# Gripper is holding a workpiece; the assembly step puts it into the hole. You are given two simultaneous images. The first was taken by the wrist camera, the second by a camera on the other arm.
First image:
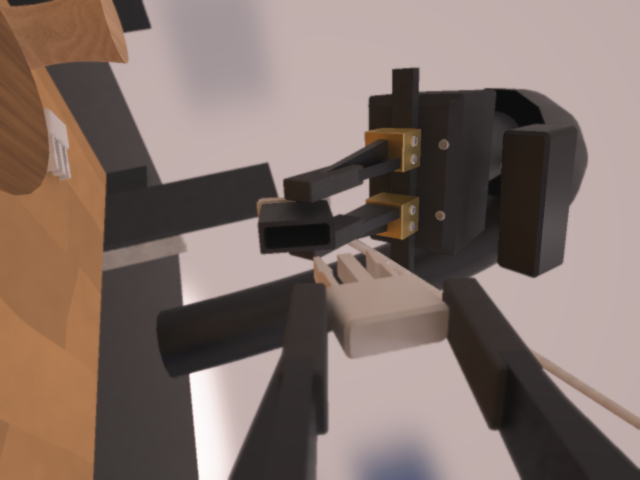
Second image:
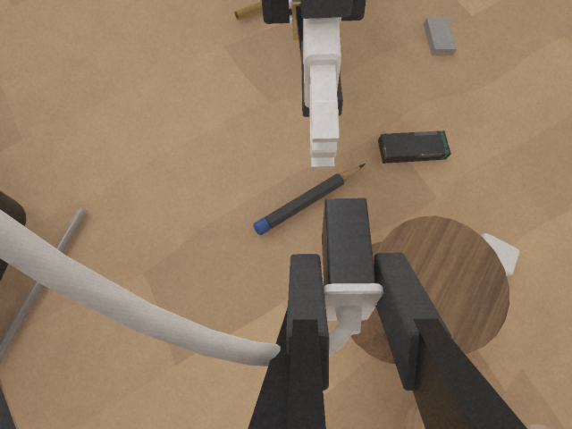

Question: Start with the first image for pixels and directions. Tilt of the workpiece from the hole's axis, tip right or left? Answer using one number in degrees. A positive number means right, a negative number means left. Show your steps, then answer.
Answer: Tip at [343, 263]
30 mm back along its center line: [381, 310]
If it were straight, that would be at [360, 312]
The difference has a component of 21.4 px right
At about 4.22 px/mm, that's 21.4 / 4.22 = 5.1 mm
Its rear end leans asin(5.1 / 30) = 10° that way, so its tip points left
Answer: -10
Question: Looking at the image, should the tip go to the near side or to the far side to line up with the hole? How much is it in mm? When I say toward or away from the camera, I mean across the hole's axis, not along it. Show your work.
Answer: The first image: tip at [343, 263], hole at [297, 236]
The second image: tip at [324, 155], hole at [342, 220]
Let g be the gap along the axis, d the offset away from the first image's camera, and s the offset to the right in the first image
s ≈ 12.3 mm
In the first image it looks 9.5 mm out along the axis: 0.33 g + 0.94 d - 0.13 s = 9.5
In the second image it looks 18.1 mm out along the axis: 0.89 g + 0.12 d + 0.43 s = 18.1
Solving: g = 13.4 mm, d = 7.1 mm
Answer: near side, 7.1 mm
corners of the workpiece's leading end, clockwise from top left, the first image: [313, 257], [372, 249], [372, 269], [314, 278]
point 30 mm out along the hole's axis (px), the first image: [300, 273]
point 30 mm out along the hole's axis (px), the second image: [336, 137]
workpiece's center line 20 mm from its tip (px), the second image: [321, 93]
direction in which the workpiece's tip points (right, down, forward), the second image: [0.01, 0.95, -0.31]
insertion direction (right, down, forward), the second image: [0.00, 0.88, -0.47]
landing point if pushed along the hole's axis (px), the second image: [326, 197]
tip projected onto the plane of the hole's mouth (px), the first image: [338, 248]
